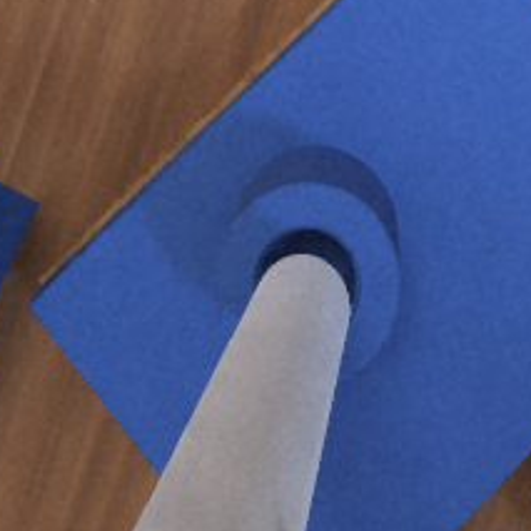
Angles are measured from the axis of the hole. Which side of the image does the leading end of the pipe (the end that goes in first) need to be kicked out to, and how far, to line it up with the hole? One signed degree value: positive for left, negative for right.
3°
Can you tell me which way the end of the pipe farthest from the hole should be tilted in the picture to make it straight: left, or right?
Right
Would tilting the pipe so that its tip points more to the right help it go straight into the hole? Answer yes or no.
no
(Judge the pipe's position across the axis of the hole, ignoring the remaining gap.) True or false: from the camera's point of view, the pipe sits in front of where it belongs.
False
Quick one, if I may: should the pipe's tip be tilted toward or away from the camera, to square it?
Toward
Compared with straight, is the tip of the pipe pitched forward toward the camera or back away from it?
The tip is pitched back away from the camera.
